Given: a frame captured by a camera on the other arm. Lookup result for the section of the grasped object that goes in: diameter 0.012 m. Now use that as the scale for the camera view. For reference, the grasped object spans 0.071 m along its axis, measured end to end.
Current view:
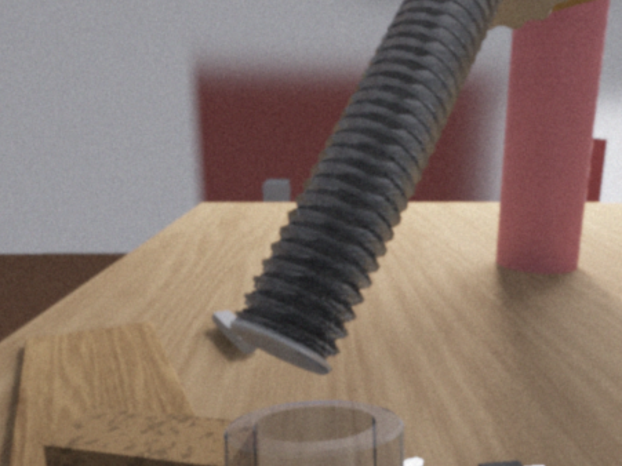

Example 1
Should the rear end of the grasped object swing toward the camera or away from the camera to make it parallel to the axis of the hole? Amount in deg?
Toward, 18°
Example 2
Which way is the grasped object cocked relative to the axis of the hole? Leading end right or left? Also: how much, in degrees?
Left, 28°
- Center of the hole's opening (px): (314, 422)
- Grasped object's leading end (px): (278, 352)
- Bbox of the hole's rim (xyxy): [253, 406, 374, 441]
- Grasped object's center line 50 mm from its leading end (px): (450, 8)
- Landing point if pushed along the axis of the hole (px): (280, 423)
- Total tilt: 32°
